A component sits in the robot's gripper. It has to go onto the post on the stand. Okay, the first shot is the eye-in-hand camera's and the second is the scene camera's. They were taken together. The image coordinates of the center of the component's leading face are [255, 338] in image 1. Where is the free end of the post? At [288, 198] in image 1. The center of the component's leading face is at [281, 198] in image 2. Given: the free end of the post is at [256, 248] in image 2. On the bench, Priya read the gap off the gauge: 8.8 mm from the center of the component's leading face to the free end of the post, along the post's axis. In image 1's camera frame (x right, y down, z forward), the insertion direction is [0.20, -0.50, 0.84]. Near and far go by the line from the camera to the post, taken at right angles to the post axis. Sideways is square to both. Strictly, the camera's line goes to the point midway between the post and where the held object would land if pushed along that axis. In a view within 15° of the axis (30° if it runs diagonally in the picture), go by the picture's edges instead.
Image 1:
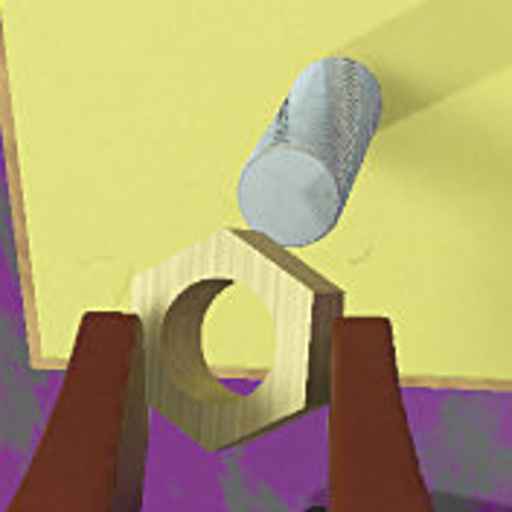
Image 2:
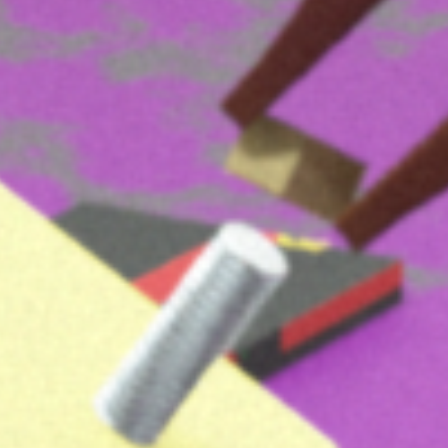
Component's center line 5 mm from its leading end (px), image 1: [227, 340]
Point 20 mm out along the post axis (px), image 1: [232, 309]
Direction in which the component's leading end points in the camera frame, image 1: [0.38, -0.12, 0.92]
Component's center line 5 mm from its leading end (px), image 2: [303, 153]
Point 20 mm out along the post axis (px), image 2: [368, 101]
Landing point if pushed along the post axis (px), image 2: [232, 263]
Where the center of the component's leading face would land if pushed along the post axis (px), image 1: [278, 289]
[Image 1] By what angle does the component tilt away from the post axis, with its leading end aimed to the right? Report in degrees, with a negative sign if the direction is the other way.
20
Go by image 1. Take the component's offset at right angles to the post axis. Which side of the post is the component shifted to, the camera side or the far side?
The far side, 6.8 mm.
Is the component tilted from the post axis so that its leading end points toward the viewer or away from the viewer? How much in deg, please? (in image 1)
16 degrees away
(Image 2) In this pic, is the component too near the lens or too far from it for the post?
Too near
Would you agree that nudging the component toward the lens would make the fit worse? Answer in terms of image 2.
Yes
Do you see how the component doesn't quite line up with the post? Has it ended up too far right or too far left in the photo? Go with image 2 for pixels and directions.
It's ended up too far left.
